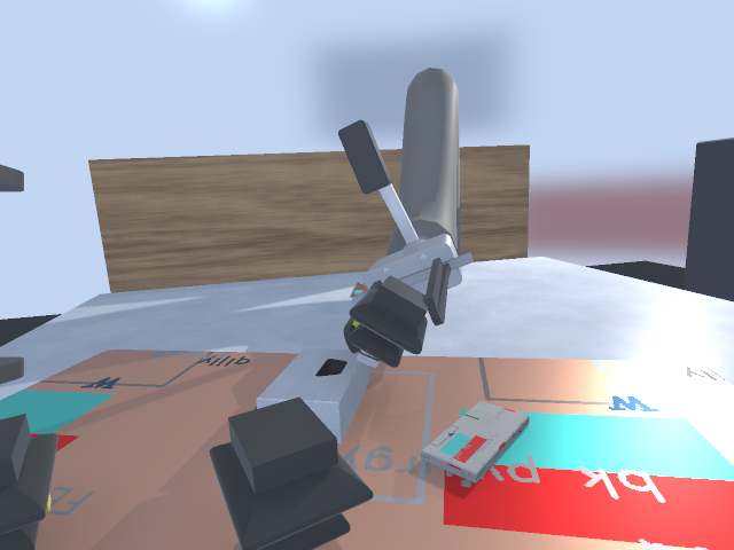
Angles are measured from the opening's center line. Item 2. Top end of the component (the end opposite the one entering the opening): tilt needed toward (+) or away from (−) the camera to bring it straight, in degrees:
-5.8°

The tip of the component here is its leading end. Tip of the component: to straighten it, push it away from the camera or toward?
Toward

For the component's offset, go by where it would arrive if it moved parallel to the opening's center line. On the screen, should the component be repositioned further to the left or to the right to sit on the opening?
It should be repositioned further to the left.

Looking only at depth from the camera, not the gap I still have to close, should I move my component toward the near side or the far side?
Toward the far side.

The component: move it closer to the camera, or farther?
Farther

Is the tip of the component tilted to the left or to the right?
The tip is tilted to the left.
